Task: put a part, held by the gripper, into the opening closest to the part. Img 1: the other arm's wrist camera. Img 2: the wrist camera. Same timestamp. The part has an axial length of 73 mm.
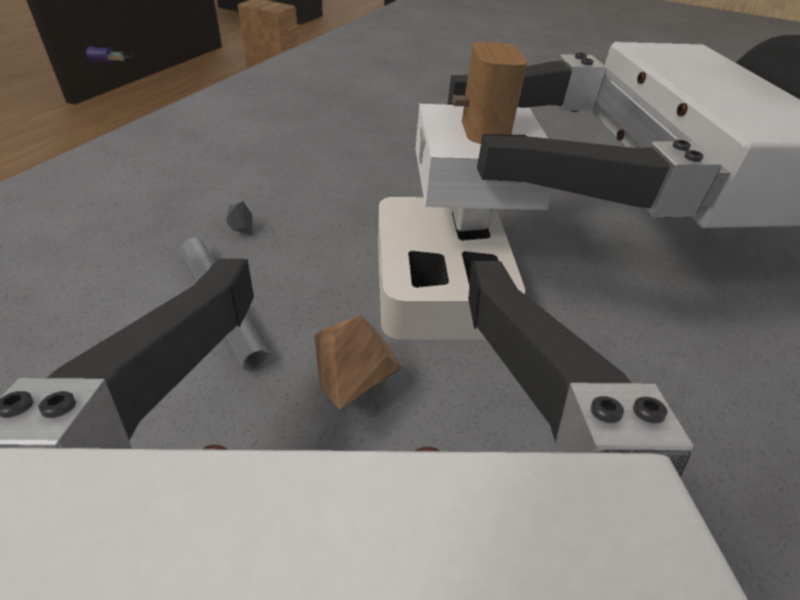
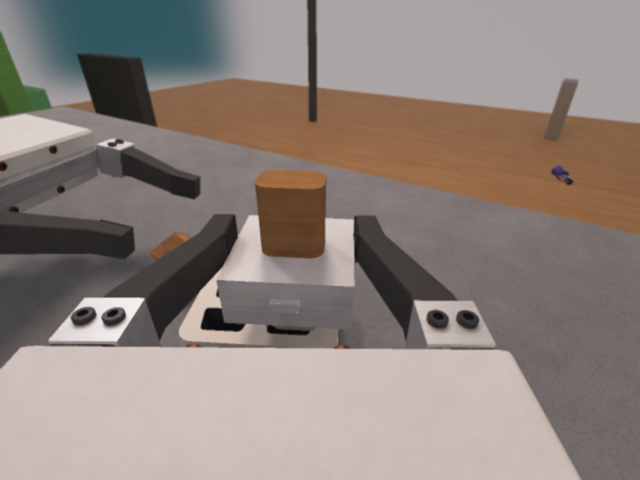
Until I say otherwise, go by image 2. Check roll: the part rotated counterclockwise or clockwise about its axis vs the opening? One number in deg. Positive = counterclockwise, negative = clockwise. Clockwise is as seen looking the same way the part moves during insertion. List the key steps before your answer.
Across its leading end, its midline runs from [273, 317] to [320, 319]
Matched to the opening, that would run from [273, 317] to [320, 319]
So it's rolled about 0°
Answer: 0
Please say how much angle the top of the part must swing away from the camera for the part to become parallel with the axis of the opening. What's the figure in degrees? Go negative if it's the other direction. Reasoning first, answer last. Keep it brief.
Leading end at [296, 318]
50 mm back along its center line: [293, 230]
If it were straight, that would be at [293, 230]
The difference has a component of 0.3 px towards the camera
At about 1.21 px/mm, that's 0.3 / 1.21 = 0.2 mm
Its top leans asin(0.2 / 50) = 0° that way
Answer: 0
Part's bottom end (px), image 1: [469, 217]
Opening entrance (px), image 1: [471, 225]
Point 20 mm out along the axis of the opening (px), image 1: [478, 187]
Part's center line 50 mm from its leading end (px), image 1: [488, 112]
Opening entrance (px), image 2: [289, 322]
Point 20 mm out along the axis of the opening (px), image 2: [287, 291]
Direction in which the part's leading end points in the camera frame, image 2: [-0.01, 0.84, 0.54]
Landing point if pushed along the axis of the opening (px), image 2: [297, 322]
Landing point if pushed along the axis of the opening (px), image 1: [468, 221]
